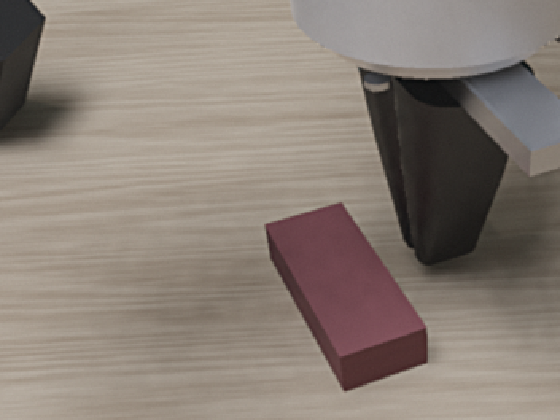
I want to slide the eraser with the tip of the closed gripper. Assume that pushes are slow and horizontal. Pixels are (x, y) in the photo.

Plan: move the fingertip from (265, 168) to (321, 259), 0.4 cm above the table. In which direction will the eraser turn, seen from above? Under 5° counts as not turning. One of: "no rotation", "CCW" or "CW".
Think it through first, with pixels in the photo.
In the photo, it goes mostly down.
The center of mass is at (342, 290). Projected to the push's height, it's at (343, 294).
The push's line passes through the center of mass.
Pushing down, through the center of mass, slides it with almost no turn.
Answer: no rotation
